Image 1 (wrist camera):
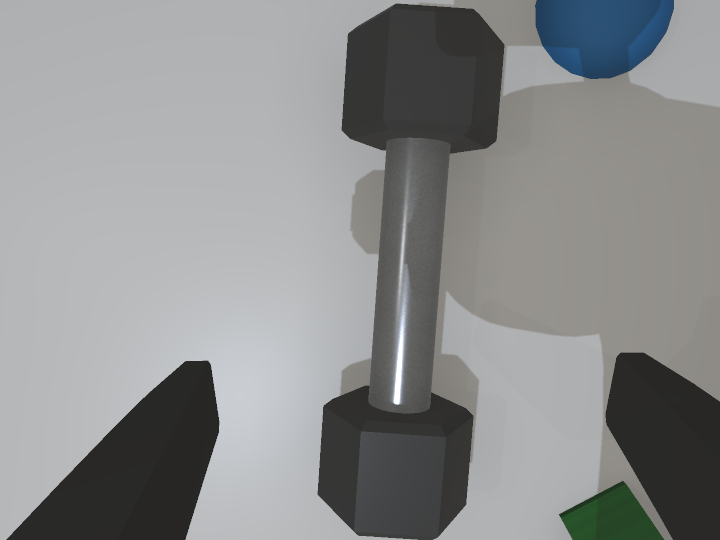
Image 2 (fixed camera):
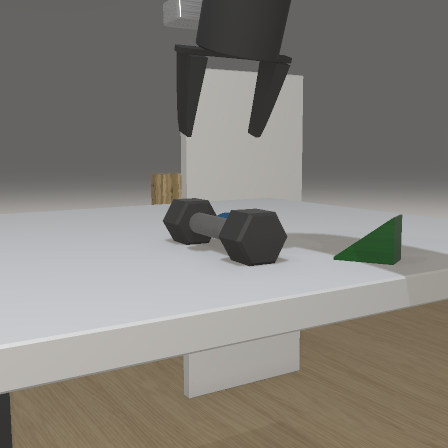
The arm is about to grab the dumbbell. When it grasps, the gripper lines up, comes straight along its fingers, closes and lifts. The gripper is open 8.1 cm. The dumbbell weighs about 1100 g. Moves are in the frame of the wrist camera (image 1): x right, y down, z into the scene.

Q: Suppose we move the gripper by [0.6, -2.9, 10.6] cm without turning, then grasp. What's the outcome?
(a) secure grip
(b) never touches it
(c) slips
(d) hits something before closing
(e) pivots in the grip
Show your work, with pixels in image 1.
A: Open fingertips: [299, 260] and [504, 256]
Their height above the table: 1.8 cm
Way in: clear.
The fingers overlap it by 2.3 cm from their tips.
Width at the pads: 2.5 cm
Once gripped, the pads press on it about 5° from head-on.
Weight: about 1100 g
Center of mass: [408, 275]
The pads can hold that.
Answer: a

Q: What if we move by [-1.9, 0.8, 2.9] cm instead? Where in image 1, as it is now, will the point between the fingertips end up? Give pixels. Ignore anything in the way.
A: [327, 394]
